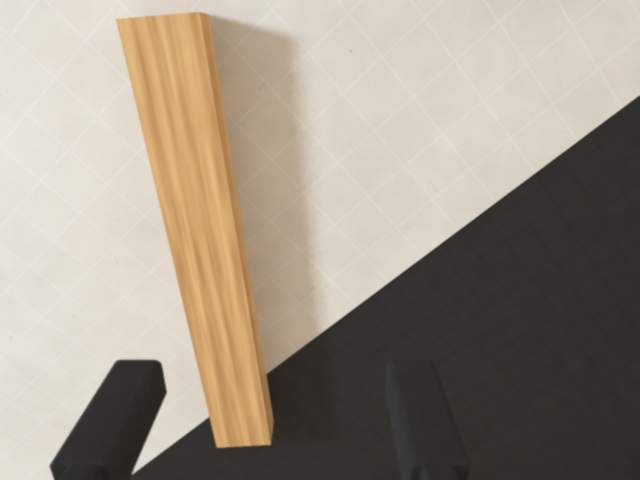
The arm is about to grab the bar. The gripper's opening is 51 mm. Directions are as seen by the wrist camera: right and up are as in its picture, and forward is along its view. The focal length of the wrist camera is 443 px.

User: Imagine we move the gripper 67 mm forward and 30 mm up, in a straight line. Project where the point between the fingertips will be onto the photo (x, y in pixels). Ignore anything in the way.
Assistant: [292, 244]

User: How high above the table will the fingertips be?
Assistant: 27 mm

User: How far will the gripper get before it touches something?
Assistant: All the way
